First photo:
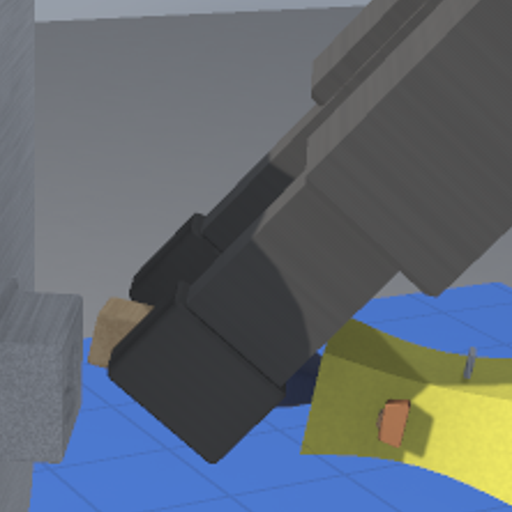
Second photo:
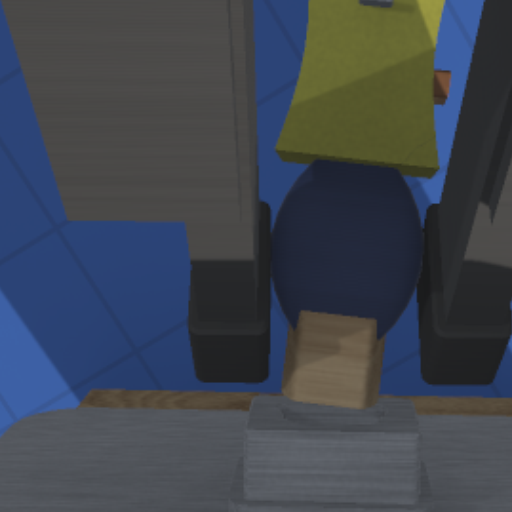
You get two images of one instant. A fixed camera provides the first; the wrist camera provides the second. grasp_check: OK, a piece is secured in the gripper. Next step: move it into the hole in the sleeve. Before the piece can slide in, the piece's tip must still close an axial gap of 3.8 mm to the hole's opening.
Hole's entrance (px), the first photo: (72, 377)
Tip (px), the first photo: (100, 327)
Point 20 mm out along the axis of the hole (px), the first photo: (213, 385)
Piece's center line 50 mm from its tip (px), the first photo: (445, 411)
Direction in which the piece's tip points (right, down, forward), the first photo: [-0.97, -0.24, 0.03]
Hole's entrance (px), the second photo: (332, 413)
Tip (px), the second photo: (328, 402)
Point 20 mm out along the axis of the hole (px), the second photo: (335, 273)
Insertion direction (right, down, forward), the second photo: [-0.02, 0.98, 0.20]
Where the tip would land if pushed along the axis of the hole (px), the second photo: (327, 428)
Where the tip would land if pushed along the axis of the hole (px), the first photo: (73, 326)

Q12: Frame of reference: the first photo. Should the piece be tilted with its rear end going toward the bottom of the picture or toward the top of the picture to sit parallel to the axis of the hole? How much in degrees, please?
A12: Up, 10°

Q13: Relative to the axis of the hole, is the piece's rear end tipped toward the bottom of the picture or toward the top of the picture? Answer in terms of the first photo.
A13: Down

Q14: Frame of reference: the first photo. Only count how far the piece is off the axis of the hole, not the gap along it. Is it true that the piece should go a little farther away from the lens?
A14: Yes

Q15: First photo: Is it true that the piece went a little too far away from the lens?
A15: No

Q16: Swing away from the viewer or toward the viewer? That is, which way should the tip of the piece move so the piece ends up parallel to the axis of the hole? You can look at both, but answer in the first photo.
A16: Toward

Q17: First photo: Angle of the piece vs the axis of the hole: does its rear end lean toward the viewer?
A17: Yes
